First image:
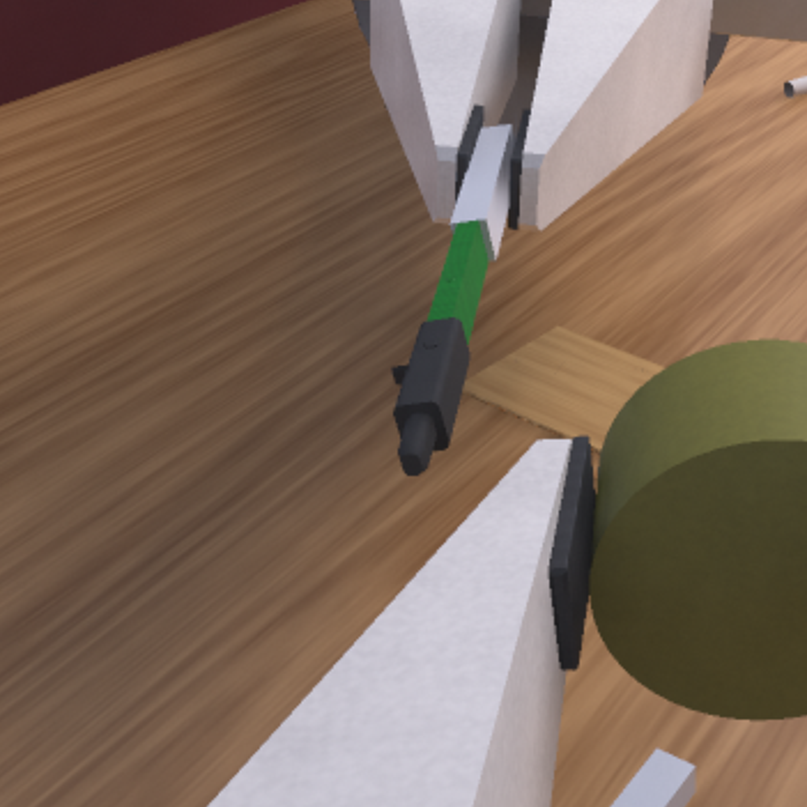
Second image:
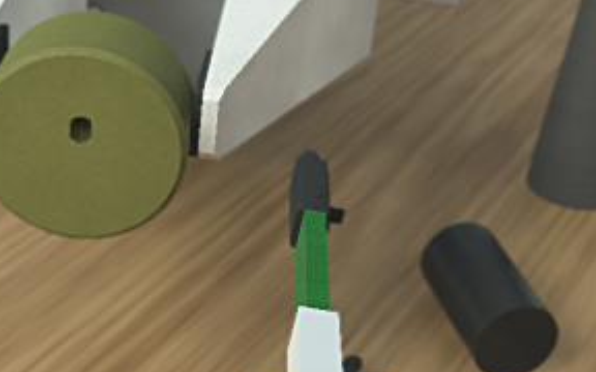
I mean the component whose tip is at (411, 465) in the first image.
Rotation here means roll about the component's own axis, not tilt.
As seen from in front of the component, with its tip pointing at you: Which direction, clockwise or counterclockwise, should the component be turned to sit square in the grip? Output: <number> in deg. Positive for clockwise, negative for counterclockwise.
+14
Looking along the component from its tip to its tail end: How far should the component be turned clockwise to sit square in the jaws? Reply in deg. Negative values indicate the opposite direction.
+14
